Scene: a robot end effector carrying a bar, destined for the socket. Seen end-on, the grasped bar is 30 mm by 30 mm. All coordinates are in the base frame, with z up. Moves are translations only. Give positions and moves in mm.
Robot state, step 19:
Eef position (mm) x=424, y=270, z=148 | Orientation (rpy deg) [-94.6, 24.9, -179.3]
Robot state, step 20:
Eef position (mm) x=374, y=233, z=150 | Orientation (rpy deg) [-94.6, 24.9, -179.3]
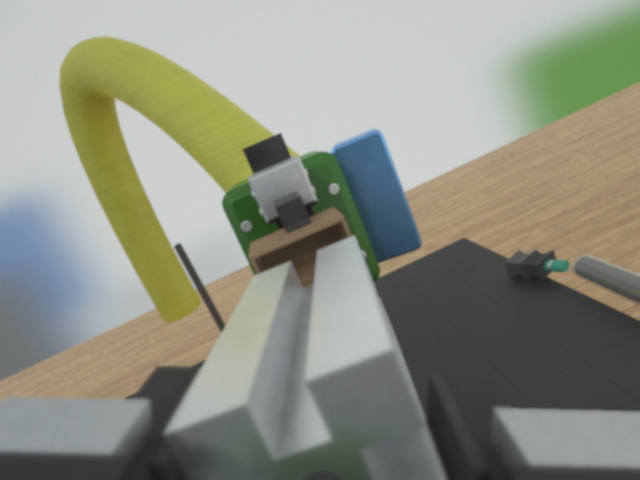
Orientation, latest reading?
[-94.6, 24.9, -179.3]
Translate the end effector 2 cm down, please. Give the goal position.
x=374, y=233, z=130
